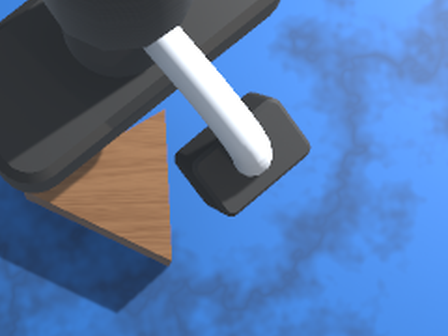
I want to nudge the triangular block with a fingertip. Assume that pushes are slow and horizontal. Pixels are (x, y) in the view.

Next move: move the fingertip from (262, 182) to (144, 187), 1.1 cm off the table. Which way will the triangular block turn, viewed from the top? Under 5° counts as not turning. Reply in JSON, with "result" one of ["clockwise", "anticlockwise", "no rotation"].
{"result": "no rotation"}
